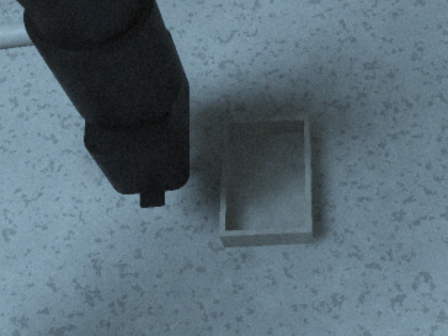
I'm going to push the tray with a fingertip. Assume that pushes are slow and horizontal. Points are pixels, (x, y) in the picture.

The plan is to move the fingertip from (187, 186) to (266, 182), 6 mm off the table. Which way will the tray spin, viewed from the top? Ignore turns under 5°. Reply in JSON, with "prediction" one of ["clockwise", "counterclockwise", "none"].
{"prediction": "none"}
